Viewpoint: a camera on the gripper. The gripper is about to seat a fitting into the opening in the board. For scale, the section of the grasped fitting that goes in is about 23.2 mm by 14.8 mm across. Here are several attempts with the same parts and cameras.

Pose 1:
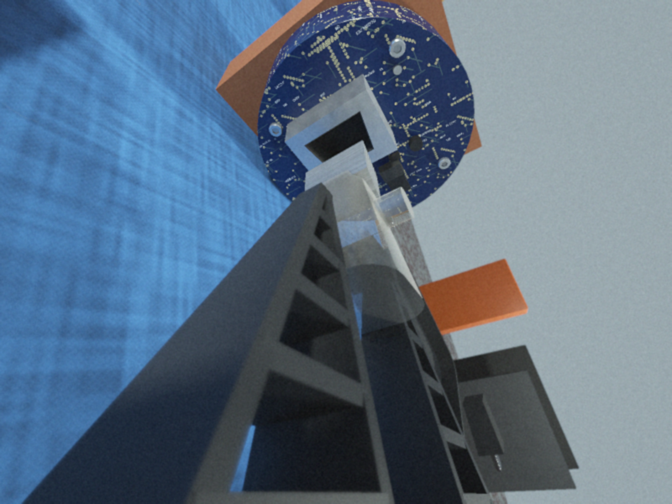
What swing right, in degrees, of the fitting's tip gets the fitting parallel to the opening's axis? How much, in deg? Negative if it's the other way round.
0

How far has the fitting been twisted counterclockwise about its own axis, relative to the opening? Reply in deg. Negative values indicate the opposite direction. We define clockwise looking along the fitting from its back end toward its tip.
0

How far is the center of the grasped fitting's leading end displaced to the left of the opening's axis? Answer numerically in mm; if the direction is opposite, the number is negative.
0.0
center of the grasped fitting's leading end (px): (344, 171)

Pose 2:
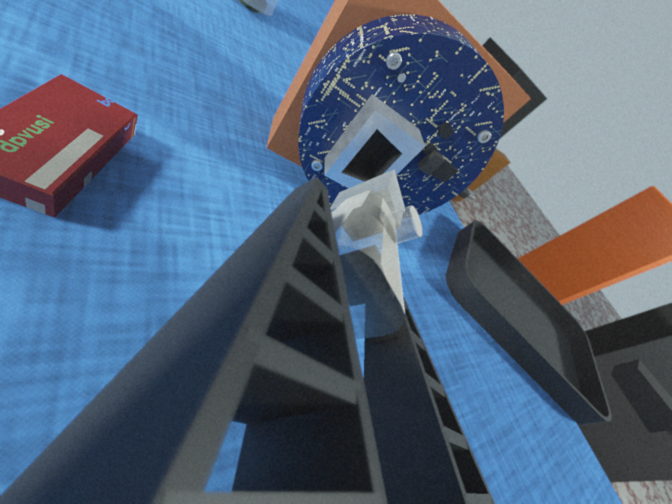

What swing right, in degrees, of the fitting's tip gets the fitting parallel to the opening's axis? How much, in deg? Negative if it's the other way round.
-14

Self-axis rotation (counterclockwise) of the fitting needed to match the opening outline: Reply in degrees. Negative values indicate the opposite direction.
+24

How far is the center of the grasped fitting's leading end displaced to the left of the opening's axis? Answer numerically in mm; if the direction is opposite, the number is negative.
+1.4
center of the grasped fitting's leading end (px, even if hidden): (374, 196)

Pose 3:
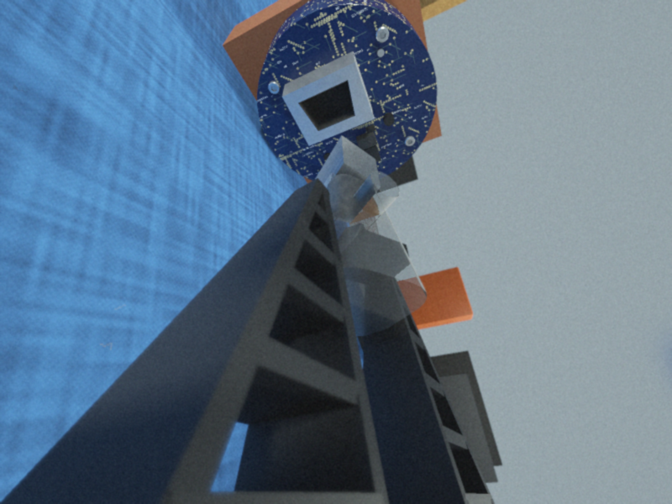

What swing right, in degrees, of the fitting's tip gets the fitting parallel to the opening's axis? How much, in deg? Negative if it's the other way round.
0

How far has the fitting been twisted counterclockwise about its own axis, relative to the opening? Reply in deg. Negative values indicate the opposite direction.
+38

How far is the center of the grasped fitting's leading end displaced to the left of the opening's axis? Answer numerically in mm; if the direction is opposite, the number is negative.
-4.7
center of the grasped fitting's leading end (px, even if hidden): (343, 168)

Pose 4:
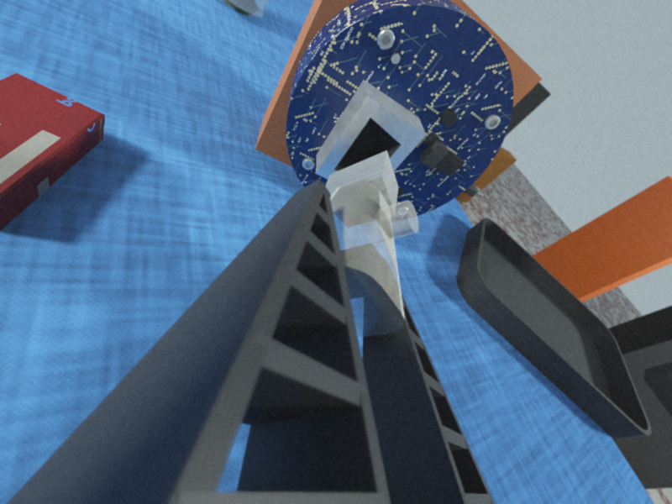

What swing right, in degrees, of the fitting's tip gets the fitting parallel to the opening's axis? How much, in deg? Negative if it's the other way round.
-13

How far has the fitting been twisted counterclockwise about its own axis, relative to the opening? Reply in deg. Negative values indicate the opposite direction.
-26

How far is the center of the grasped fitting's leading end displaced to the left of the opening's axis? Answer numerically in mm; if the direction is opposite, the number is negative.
+2.0
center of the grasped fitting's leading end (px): (366, 178)

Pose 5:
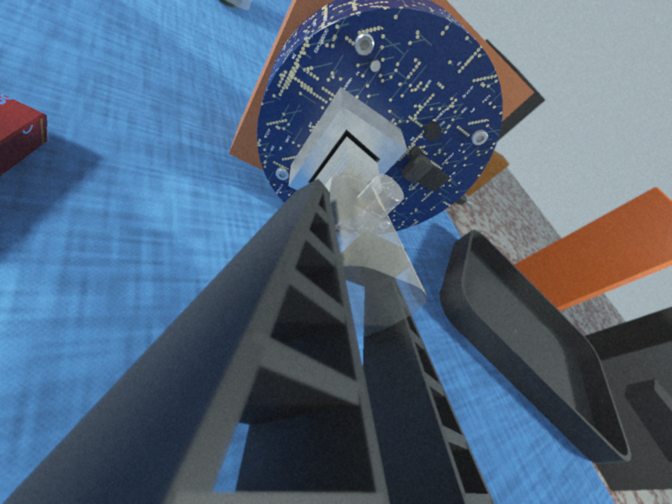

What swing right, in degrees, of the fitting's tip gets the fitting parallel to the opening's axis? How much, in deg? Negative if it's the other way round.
0

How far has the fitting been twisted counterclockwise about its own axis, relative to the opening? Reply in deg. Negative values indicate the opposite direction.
0

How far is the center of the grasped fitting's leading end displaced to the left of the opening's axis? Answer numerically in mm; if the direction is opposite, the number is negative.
+0.1
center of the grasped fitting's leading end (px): (344, 170)
